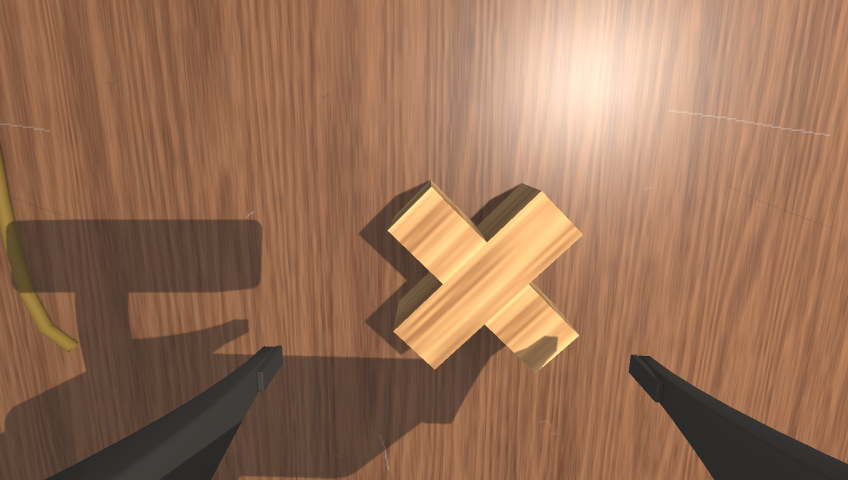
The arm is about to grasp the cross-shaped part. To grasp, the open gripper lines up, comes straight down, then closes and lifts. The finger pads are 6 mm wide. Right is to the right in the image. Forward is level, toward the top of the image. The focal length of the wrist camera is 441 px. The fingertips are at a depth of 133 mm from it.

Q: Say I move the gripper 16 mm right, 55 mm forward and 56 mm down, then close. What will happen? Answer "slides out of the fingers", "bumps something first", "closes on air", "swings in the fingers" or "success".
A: closes on air

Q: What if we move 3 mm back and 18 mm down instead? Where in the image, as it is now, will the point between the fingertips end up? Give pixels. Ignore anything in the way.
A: [452, 342]

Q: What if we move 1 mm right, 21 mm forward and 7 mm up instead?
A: [461, 298]

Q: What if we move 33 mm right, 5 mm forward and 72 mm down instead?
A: [518, 273]

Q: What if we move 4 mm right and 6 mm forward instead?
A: [469, 340]

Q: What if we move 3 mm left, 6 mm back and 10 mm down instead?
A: [445, 361]

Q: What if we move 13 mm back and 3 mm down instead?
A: [454, 392]

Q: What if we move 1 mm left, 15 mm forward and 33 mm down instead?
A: [446, 278]
